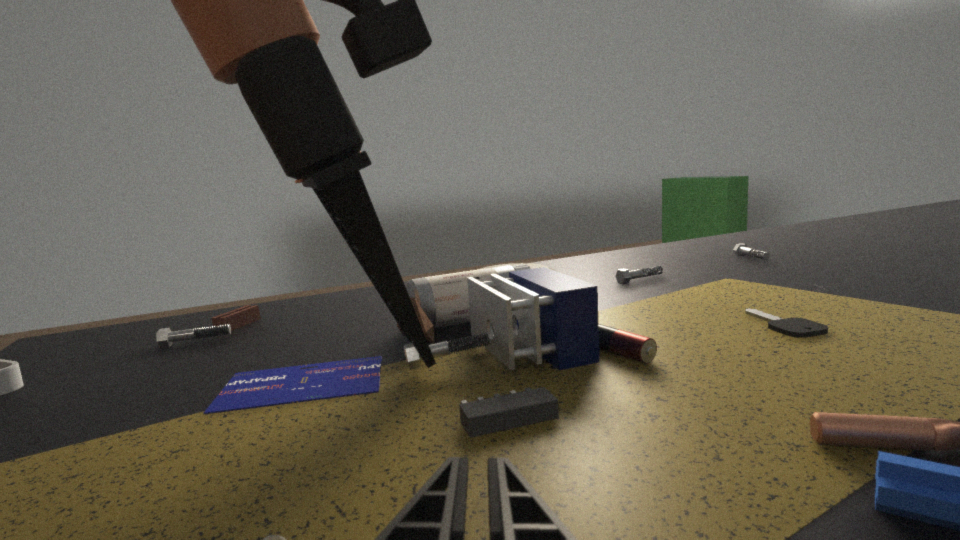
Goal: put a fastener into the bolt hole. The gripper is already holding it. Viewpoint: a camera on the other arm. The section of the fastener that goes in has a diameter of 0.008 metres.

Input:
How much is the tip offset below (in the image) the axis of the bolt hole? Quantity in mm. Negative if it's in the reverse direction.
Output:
5
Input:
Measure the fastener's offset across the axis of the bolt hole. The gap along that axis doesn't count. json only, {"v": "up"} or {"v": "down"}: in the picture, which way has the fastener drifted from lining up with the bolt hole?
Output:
{"v": "down"}
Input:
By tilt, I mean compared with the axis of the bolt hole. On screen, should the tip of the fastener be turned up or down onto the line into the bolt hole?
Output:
down
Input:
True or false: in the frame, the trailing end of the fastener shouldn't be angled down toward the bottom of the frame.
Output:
True
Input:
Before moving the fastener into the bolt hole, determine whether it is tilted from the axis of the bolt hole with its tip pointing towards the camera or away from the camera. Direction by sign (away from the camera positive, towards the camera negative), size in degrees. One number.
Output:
-9
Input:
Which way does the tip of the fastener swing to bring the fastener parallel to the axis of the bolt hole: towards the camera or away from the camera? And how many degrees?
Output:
9 degrees away
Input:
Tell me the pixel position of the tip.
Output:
(488, 338)
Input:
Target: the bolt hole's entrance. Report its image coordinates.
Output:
(490, 329)
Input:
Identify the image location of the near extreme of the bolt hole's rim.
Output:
(492, 328)
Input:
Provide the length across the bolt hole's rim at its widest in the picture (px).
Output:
15
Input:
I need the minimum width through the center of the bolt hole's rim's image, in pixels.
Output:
4
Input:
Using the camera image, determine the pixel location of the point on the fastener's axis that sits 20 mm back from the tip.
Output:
(454, 346)
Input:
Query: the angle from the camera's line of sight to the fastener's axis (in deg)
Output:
82
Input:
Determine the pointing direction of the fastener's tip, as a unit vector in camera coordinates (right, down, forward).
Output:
[0.97, -0.20, 0.15]
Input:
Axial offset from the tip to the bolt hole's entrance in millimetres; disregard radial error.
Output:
2 mm
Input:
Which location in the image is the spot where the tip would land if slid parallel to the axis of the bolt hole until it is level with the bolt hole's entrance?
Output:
(492, 337)
